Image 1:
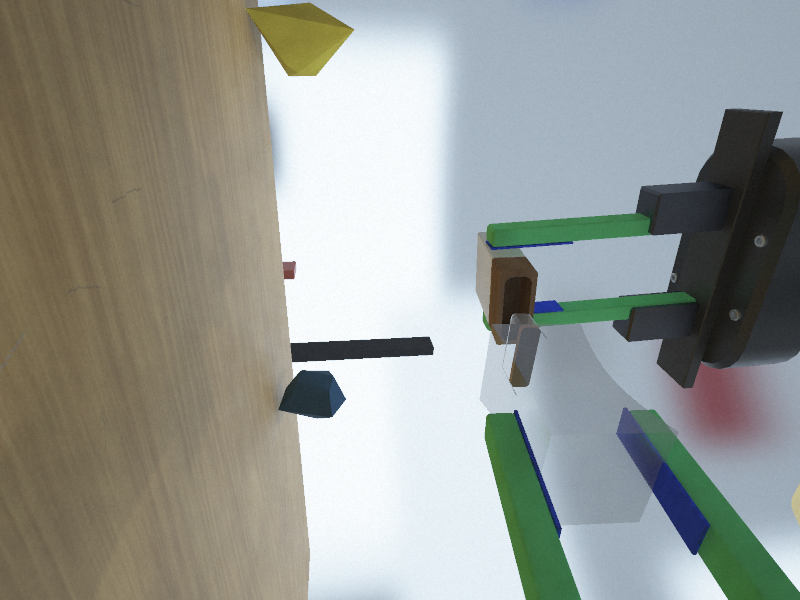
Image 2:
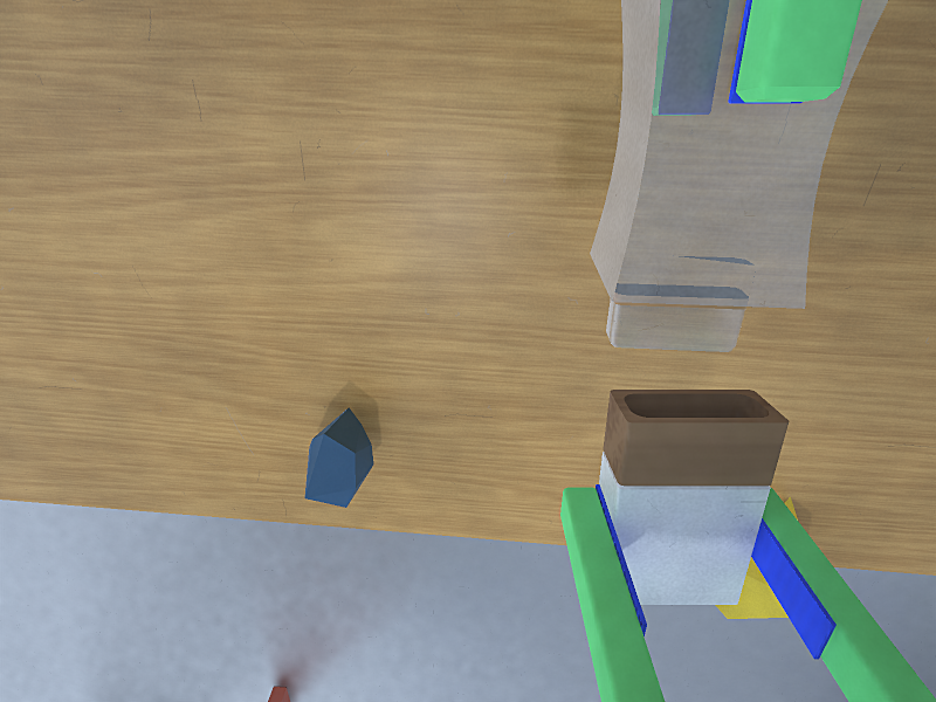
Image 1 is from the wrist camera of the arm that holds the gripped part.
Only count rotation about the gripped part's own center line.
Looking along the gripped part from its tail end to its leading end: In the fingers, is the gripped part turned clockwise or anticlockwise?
clockwise
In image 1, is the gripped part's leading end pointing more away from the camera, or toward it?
away
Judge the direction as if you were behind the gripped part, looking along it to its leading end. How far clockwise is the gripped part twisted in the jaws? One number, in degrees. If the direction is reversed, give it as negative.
3.6
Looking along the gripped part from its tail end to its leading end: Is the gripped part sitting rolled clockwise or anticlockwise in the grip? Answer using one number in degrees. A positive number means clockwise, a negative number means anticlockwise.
3.6
